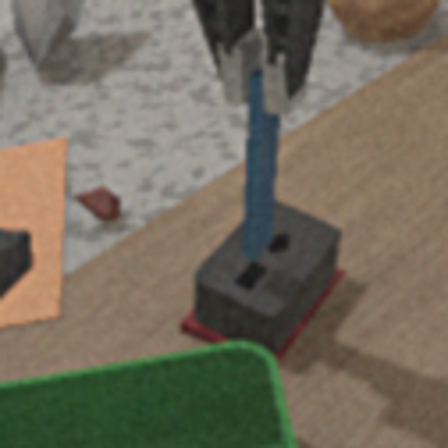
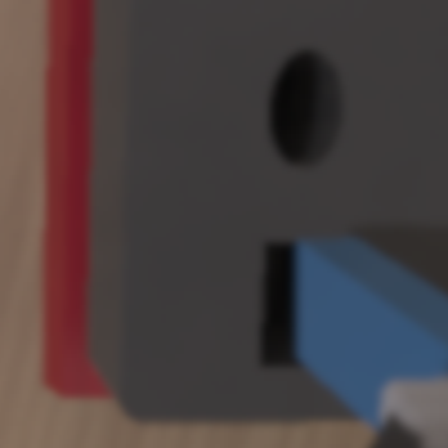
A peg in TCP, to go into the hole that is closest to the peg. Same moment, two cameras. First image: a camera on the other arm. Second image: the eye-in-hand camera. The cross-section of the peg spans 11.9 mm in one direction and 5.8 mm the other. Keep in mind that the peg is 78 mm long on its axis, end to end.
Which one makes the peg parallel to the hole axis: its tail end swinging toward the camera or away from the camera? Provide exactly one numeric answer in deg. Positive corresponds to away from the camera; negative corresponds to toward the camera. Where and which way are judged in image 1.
-0.7

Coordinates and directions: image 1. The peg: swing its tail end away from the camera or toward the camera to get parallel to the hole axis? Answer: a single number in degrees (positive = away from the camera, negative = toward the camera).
-0.7

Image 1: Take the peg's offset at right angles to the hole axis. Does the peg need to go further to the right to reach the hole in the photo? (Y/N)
N

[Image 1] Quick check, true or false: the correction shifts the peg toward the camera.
True

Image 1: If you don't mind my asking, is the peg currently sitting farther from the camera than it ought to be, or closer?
farther

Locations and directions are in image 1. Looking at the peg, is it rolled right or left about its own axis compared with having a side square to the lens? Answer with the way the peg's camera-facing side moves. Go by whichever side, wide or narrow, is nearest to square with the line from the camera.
Left
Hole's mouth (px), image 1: (251, 275)
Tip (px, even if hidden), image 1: (257, 249)
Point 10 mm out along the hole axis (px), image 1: (252, 257)
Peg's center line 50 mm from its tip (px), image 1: (262, 141)
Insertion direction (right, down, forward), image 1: [-0.09, 0.74, 0.66]
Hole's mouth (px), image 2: (296, 304)
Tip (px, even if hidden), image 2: (325, 297)
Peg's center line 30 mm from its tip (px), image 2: (400, 355)
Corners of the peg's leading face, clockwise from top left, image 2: (302, 244), (349, 242), (347, 348), (301, 350)
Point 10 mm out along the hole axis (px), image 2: (317, 323)
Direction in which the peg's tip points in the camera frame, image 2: [-0.11, -0.31, 0.94]
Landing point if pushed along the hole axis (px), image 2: (299, 277)
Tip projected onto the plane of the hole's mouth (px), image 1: (255, 271)

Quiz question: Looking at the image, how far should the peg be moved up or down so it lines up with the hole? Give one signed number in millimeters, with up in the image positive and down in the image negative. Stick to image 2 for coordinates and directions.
-3 mm
